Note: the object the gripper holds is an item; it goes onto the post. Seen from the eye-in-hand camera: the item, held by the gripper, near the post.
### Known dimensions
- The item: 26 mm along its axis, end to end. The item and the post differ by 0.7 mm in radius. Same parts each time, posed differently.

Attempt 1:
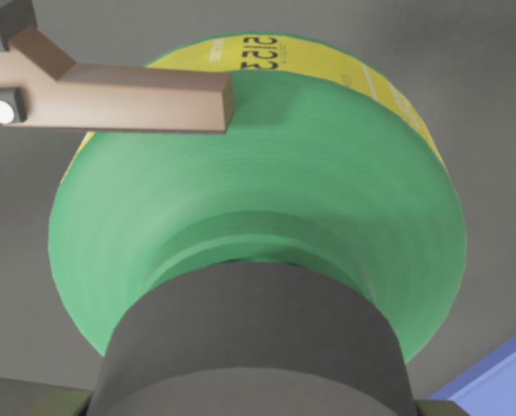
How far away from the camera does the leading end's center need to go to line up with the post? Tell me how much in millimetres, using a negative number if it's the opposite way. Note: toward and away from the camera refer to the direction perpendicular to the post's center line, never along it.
0

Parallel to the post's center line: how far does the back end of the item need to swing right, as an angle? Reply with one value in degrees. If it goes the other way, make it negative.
0

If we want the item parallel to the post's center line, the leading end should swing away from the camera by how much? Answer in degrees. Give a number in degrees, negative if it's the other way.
0

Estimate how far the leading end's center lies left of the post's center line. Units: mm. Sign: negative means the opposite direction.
0
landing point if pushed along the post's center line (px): (255, 339)
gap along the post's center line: 11 mm

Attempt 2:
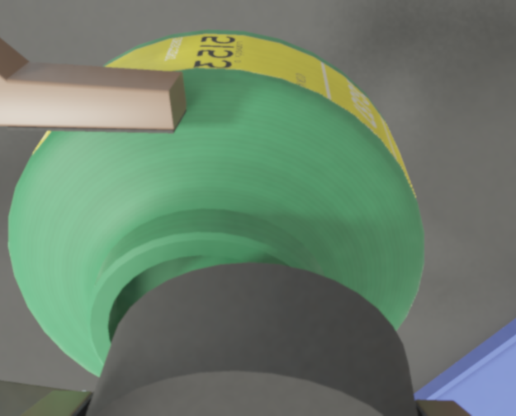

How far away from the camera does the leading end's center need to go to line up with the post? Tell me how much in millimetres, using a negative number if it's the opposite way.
+1

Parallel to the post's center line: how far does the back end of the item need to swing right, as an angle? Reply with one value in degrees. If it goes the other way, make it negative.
+3

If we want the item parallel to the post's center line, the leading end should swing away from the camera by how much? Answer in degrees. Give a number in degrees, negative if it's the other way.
+1

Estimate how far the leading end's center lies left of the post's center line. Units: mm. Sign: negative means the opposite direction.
-11
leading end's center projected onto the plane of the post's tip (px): (258, 336)
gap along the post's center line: 12 mm

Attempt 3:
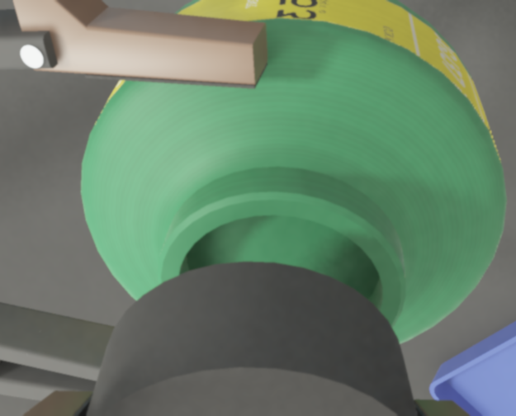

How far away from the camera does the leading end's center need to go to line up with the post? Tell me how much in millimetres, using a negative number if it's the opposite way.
-7

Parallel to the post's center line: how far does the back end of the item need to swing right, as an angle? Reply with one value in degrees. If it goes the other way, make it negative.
-5

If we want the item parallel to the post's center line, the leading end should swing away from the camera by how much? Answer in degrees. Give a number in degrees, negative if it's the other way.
-6

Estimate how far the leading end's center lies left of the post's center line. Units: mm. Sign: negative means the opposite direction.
+3
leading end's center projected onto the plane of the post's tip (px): (263, 314)
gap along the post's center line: 18 mm

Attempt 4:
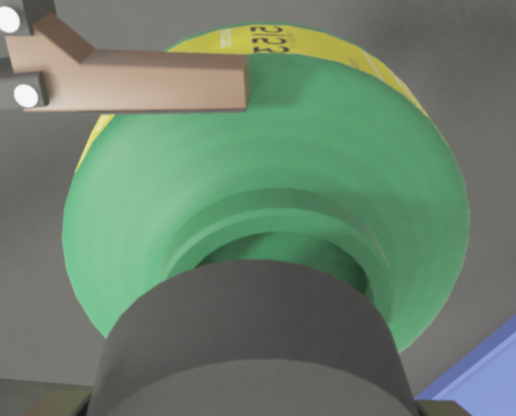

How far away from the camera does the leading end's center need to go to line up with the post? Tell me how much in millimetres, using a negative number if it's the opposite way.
-3

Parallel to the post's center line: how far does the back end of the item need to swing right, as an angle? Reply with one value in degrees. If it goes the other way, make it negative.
0

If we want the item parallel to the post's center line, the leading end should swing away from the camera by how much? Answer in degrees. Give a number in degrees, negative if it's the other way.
0

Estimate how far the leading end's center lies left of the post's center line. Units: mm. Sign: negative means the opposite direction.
+7
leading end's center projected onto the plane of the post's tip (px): (247, 326)
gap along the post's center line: 16 mm

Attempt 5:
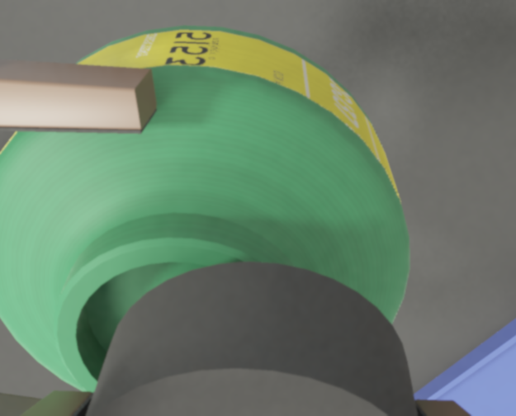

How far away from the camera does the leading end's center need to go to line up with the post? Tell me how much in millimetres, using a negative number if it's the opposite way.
-1

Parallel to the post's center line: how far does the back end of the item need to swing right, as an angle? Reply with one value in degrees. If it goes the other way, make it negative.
+2

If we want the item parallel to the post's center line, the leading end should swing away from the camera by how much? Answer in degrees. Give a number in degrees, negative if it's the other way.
+1

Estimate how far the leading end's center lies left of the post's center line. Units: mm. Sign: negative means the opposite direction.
-16
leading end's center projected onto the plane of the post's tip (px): (257, 356)
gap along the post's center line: 6 mm

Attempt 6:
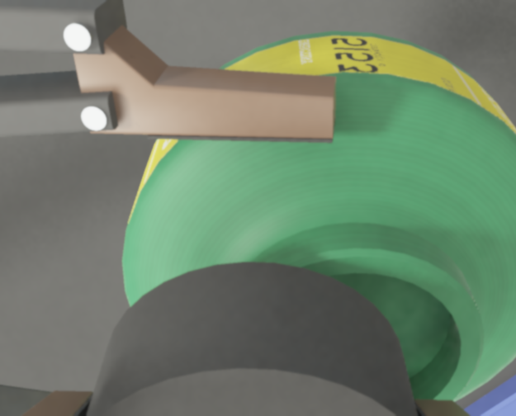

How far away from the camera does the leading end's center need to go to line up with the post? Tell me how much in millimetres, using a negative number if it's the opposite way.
-1

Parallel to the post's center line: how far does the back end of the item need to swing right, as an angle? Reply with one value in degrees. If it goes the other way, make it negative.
0

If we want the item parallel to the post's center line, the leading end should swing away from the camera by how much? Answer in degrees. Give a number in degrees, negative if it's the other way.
0

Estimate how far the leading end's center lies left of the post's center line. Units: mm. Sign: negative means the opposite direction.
+20
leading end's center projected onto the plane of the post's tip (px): (255, 365)
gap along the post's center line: 4 mm

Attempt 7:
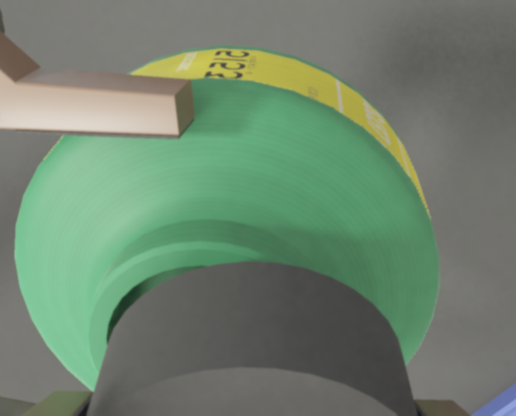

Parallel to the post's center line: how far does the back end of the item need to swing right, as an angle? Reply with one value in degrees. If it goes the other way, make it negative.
-4

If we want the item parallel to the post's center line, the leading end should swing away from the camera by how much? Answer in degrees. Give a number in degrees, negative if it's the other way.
+3

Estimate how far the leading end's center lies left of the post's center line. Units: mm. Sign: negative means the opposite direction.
-10
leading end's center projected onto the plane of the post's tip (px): (256, 359)
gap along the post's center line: 6 mm

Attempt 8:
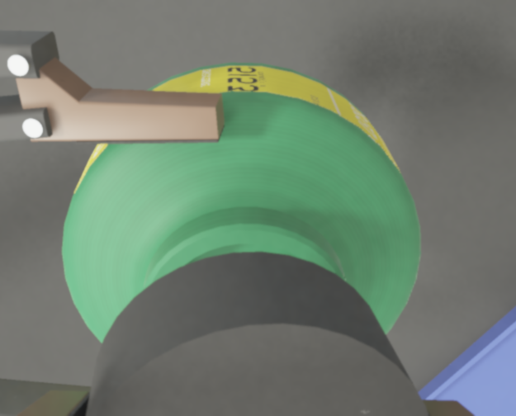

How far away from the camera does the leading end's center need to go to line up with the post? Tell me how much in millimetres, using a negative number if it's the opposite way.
+9

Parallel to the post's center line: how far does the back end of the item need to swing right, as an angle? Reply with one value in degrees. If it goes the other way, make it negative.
-5

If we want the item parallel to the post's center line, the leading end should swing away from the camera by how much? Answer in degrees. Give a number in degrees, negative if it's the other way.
-6

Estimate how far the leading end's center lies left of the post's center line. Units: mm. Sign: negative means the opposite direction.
+1
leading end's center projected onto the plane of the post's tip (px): (241, 289)
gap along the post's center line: 33 mm
